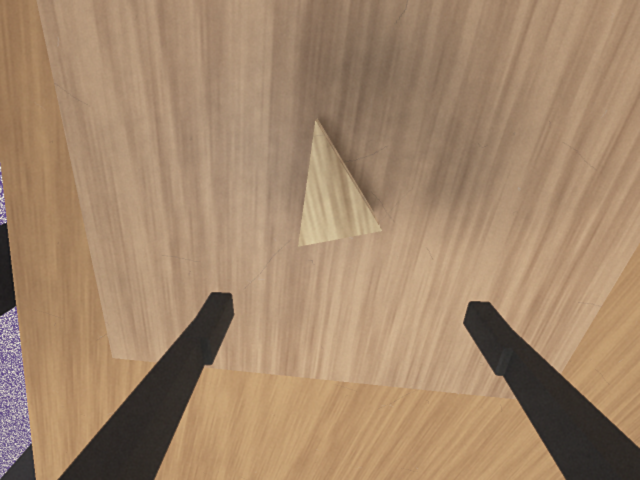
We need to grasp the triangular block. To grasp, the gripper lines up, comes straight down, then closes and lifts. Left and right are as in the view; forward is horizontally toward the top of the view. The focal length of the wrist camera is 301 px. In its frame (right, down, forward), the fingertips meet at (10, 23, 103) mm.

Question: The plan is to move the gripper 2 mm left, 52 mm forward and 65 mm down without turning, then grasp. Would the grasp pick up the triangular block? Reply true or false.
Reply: true

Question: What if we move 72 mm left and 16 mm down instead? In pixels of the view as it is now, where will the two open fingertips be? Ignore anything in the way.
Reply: (64, 277) and (262, 284)

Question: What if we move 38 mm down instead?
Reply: (256, 254) and (430, 260)
